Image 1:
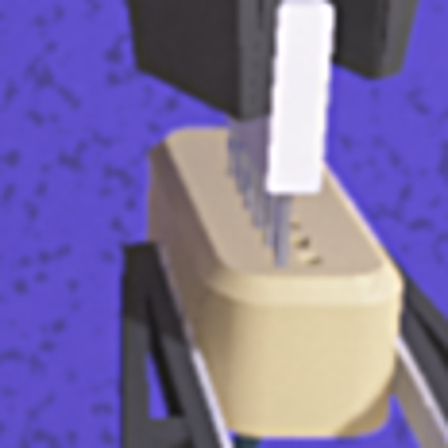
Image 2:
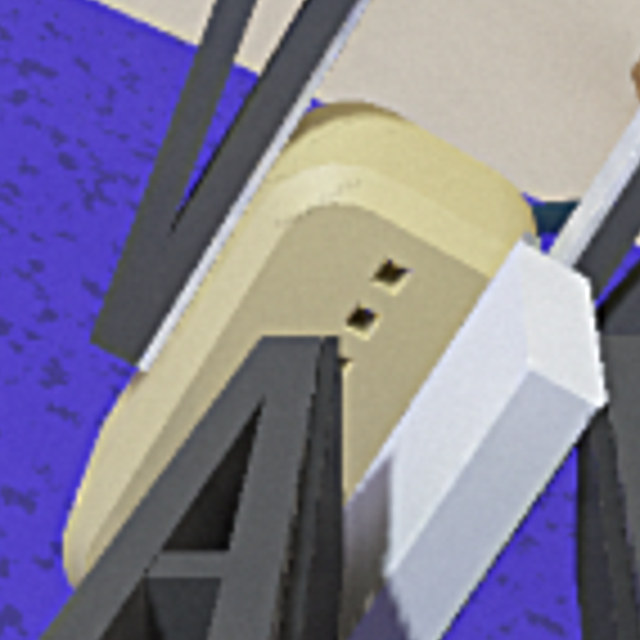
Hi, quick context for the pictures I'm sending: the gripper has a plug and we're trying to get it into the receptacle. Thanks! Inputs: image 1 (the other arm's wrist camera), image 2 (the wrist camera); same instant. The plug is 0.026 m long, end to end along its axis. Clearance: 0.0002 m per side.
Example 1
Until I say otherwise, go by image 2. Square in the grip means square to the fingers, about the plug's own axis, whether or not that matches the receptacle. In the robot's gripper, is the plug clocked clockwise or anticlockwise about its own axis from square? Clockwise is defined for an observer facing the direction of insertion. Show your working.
Across its leading end, its midline runs from (444, 353) to (459, 361)
Square in the fingers, that would run from (443, 357) to (460, 357)
So it's rolled about 31° clockwise
Final answer: clockwise
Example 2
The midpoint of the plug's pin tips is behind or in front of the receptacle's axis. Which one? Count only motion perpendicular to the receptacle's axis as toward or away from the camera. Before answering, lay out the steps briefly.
Image 2: leading end at (451, 357), receptacle at (319, 388)
Image 1: leading end at (255, 217), receptacle at (284, 215)
Let g be the gap along the axis, d the offset away from image 2's camera, and s the offset to the right in image 2
s ≈ 7.9 mm
In image 2 it looks -3.0 mm out along the axis: 0.4 g + 0.92 d - 0.06 s = -3.0
In image 1 it looks -0.7 mm out along the axis: 0.89 g + 0.33 d - 0.32 s = -0.7
Solving: g = 3.7 mm, d = -4.3 mm
Final answer: in front
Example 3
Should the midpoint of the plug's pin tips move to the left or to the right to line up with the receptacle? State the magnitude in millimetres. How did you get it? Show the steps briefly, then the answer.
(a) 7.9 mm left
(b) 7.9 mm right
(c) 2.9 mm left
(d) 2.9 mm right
Leading end at (451, 357), receptacle at (319, 388)
Gap along the axis ≈ 3.7 mm
Pushed straight in, it lands at (452, 334)
Its miss has a component of 128.1 px to the right
Scale that way ≈ 16.12 px/mm
Offset = 128.1 / 16.12 = 7.9 mm
Final answer: a
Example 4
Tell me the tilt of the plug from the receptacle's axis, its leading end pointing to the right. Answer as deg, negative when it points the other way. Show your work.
Leading end at (451, 357)
20 mm back along its center line: (450, 502)
If it were straight, that would be at (450, 502)
The difference has a component of 0.1 px to the left
At about 19.17 px/mm, that's 0.1 / 19.17 = 0.0 mm
Its rear end leans asin(0.0 / 20) = 0° that way
Final answer: 0
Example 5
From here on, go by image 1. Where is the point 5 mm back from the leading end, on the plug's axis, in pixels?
(258, 171)
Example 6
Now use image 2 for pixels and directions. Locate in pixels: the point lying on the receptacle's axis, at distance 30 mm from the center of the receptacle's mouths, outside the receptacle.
(284, 622)
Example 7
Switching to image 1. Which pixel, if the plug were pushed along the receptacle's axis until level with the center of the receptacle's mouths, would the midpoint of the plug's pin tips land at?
(253, 252)
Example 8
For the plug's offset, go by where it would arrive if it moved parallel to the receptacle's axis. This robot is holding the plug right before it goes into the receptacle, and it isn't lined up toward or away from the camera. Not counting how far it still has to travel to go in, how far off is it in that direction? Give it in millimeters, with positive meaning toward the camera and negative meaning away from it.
+8.6 mm
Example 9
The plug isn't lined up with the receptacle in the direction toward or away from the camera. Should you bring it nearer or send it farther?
Farther
